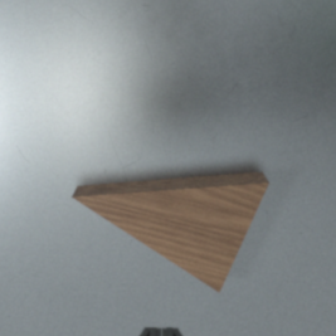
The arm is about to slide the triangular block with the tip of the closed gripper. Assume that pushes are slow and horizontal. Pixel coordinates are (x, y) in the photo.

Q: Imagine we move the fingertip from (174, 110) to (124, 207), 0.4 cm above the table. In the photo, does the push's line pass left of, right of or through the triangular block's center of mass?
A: Left of it

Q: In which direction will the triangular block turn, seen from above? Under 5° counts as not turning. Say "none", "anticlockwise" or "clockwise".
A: anticlockwise
